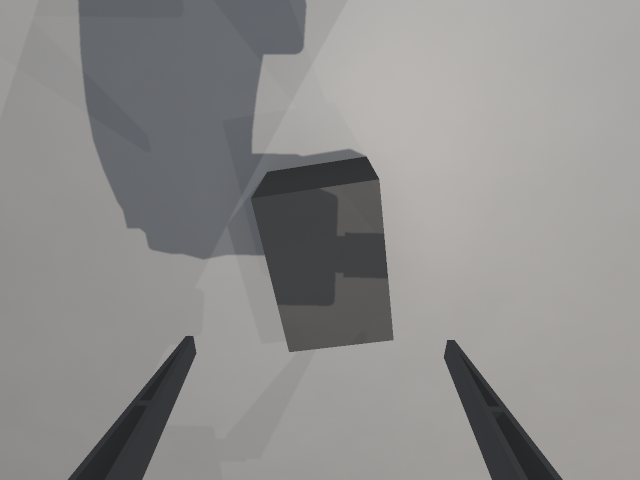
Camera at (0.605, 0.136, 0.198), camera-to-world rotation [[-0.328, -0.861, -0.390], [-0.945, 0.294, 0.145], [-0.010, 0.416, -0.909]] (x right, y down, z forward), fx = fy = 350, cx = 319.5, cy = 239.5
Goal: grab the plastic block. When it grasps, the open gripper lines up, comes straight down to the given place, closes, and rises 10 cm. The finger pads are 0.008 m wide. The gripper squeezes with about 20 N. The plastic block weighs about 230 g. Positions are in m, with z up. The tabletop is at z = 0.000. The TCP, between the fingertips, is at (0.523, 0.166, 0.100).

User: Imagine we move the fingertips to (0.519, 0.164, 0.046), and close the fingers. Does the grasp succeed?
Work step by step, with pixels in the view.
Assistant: Open fingertips: (236, 274) and (415, 277)
Their height above the table: 0.046 m
Way in: clear.
The fingers overlap it by 0.004 m from their tips.
Width at the pads: 0.058 m
Once gripped, the pads press on it about 10° from head-on.
Weight: about 230 g
Center of mass: (328, 253), 0.003 m horizontally from the middle of where it's gripped
The pads can hold that.
Answer: Yes

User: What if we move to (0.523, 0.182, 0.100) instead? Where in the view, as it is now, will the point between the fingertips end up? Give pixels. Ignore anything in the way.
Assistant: (277, 357)

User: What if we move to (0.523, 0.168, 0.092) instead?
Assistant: (314, 334)
